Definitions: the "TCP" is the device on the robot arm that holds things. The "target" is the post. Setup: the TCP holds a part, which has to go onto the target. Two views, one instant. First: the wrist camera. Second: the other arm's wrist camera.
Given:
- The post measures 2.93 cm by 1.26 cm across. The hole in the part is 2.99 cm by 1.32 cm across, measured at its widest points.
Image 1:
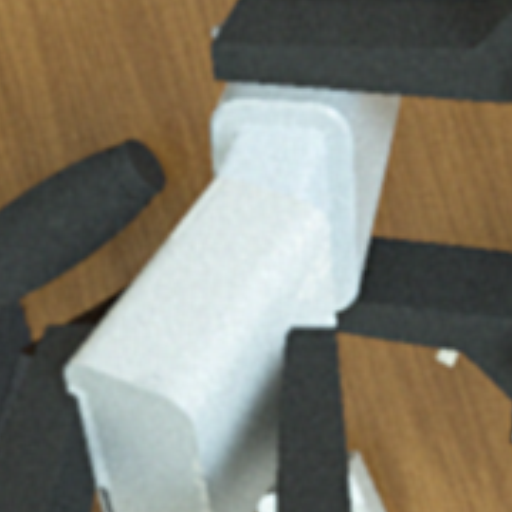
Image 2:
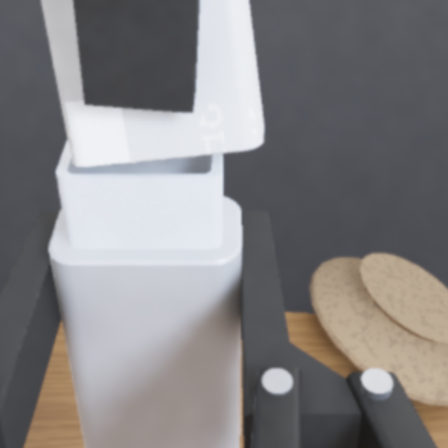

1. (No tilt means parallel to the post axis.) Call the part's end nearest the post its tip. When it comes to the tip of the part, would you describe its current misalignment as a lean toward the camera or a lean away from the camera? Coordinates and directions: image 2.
Toward
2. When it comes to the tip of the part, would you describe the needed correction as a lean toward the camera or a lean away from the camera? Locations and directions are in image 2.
Away
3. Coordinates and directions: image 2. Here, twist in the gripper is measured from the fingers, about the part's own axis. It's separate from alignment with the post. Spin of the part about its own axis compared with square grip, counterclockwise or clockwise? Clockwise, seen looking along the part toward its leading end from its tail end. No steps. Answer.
Counterclockwise
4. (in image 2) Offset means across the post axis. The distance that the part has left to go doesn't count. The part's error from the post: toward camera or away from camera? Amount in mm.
Toward camera, 4.5 mm.
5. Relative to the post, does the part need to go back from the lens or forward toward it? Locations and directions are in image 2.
Back from the lens, 4.5 mm.
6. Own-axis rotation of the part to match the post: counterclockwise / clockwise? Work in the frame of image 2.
Counterclockwise
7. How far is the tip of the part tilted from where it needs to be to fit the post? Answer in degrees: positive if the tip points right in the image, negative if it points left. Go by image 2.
+5°
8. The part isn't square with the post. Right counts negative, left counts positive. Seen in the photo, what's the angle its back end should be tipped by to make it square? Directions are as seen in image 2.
-5°
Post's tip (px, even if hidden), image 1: [260, 289]
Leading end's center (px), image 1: [278, 282]
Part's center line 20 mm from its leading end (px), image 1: [197, 400]
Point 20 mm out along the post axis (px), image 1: [225, 397]
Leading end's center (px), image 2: [171, 144]
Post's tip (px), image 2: [142, 156]
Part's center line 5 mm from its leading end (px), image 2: [166, 117]
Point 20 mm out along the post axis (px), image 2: [134, 59]
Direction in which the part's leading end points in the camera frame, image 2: [0.13, 0.96, 0.24]
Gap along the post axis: 5.3 mm
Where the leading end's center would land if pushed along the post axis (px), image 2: [172, 168]
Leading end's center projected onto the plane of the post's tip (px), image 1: [286, 256]
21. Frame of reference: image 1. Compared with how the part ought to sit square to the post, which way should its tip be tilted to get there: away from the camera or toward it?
Away from the camera
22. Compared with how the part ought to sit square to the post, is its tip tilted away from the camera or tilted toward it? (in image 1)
Toward it
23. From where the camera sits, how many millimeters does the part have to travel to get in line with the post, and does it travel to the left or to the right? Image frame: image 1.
1.9 mm, to the left
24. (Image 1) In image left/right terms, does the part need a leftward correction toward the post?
Yes
